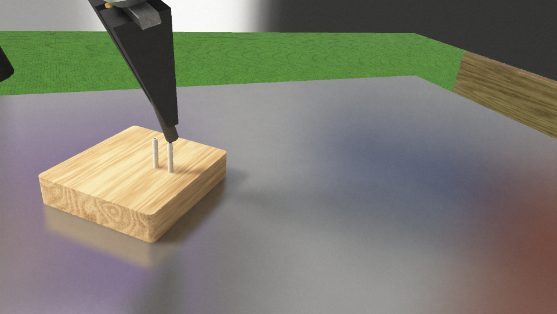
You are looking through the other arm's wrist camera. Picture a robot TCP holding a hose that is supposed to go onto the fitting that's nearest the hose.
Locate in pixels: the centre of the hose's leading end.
[172, 138]
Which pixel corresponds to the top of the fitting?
[170, 142]
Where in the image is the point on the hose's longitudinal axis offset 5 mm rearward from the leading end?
[170, 132]
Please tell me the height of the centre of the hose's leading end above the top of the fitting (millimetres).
2.9 mm
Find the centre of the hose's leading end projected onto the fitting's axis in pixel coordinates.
[169, 138]
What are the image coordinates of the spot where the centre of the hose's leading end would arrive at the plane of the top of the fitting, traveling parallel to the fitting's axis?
[172, 142]
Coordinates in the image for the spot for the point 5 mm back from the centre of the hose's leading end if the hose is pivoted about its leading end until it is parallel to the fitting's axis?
[172, 131]
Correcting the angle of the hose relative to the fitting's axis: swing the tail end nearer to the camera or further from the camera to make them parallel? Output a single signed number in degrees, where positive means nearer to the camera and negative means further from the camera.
-11
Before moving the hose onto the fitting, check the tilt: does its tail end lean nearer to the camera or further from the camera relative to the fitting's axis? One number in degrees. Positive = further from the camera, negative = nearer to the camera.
-11
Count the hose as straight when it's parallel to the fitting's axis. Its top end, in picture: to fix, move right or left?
right
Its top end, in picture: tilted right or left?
left
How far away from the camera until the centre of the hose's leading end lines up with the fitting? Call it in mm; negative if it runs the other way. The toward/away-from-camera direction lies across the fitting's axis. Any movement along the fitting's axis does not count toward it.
-0.7
